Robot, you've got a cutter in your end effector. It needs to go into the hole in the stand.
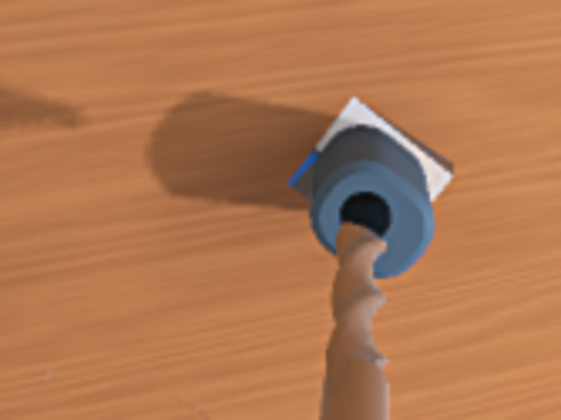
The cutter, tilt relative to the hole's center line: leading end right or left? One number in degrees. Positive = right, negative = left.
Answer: 2

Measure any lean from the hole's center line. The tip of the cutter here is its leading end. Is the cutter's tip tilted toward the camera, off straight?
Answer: Yes.

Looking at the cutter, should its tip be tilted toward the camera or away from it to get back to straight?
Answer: away

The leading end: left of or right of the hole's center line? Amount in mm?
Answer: 0.8 mm left

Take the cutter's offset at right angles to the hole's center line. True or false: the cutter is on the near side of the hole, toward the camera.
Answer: True

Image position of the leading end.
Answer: (361, 238)

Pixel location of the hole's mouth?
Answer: (365, 217)

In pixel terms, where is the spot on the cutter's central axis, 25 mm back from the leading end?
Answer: (359, 292)

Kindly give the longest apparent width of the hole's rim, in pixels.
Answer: 53

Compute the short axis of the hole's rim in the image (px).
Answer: 51

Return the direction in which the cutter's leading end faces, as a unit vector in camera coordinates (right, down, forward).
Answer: [-0.04, -0.52, 0.85]

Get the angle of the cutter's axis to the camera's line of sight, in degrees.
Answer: 21

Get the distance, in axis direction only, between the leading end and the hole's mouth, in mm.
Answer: 17.4

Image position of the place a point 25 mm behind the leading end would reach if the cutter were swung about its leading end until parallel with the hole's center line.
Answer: (363, 285)

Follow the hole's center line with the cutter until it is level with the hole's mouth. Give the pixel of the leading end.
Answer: (361, 210)
